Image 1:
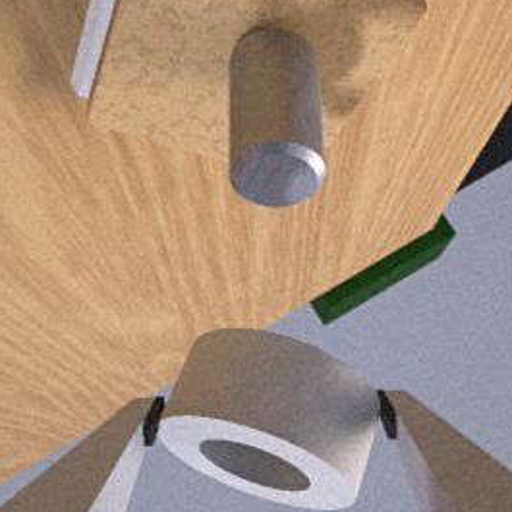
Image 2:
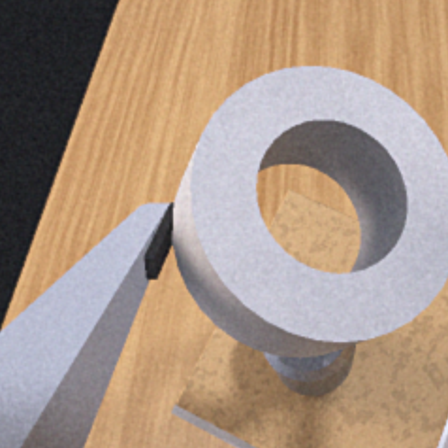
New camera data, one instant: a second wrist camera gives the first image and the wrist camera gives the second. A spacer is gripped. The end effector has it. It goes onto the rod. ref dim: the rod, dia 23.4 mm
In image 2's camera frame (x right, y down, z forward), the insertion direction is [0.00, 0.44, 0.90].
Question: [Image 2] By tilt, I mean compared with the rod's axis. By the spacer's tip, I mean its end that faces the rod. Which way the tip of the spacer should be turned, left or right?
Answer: It should be turned to the right.
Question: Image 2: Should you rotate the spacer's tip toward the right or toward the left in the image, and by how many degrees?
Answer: Toward the right, 20°
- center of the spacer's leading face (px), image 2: (296, 228)
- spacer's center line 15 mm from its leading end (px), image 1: (262, 444)
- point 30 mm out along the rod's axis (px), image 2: (301, 299)
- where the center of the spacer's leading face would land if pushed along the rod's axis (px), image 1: (278, 203)
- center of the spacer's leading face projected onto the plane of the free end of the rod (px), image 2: (307, 292)
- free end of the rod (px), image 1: (277, 182)
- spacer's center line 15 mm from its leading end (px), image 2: (324, 203)
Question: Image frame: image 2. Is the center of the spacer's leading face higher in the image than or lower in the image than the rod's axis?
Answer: higher
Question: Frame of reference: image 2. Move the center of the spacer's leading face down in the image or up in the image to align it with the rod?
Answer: down
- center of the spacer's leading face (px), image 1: (284, 382)
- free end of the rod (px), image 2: (307, 327)
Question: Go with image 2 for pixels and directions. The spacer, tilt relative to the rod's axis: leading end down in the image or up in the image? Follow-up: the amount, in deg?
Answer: up, 1°
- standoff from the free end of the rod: 0.0488 m
